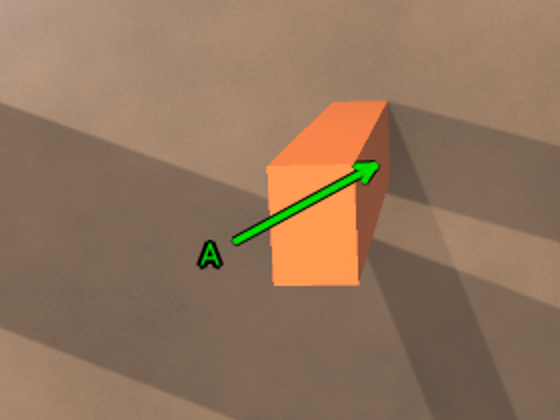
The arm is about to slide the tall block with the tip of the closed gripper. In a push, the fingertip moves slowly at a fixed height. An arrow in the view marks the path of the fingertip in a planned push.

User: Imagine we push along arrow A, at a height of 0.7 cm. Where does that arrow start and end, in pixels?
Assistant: From (235, 241) to (374, 165)

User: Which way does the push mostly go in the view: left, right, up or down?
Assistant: right

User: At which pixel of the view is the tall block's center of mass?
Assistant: (342, 173)

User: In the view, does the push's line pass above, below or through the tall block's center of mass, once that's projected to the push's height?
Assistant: Below it

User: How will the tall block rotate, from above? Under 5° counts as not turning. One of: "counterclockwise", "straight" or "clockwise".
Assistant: counterclockwise
